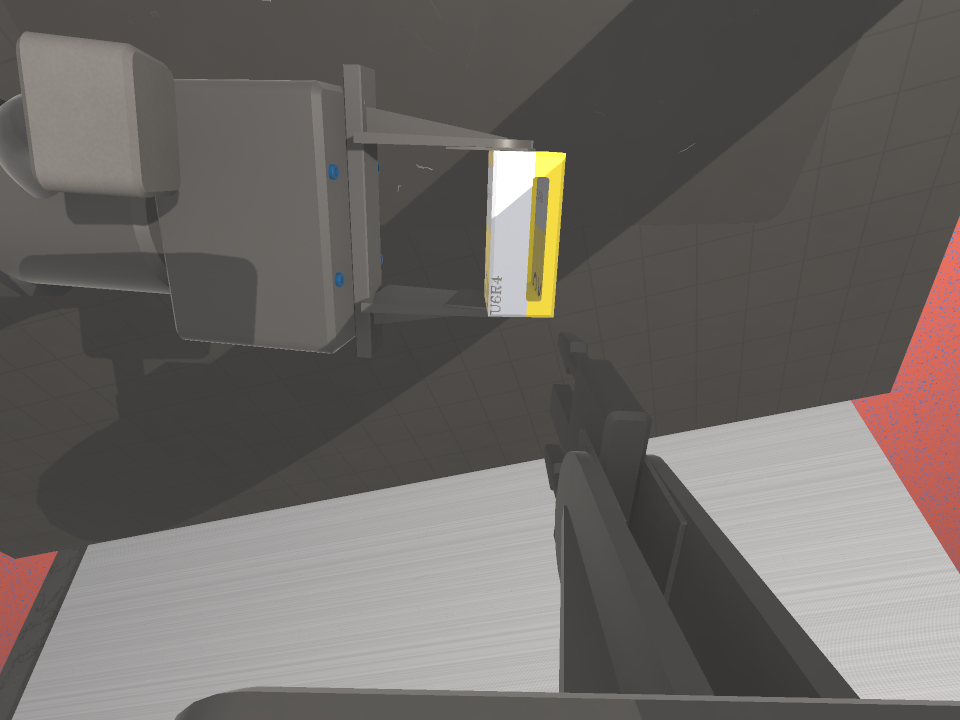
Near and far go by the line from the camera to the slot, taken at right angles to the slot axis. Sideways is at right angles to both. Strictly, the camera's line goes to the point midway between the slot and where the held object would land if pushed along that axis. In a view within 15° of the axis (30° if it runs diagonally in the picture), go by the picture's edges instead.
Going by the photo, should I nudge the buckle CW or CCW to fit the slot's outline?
Nudge it 3° CCW.
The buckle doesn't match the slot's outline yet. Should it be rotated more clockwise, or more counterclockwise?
It should be rotated more counterclockwise.
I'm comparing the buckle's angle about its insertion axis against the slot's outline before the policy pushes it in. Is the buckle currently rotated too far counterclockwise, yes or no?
No.
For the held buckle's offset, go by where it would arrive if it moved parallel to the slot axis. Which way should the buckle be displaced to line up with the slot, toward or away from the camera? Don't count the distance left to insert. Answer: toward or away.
toward
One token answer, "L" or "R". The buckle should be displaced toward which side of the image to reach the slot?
R
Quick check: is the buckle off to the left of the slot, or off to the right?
It's off to the left.
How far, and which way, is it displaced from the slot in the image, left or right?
14.4 mm left
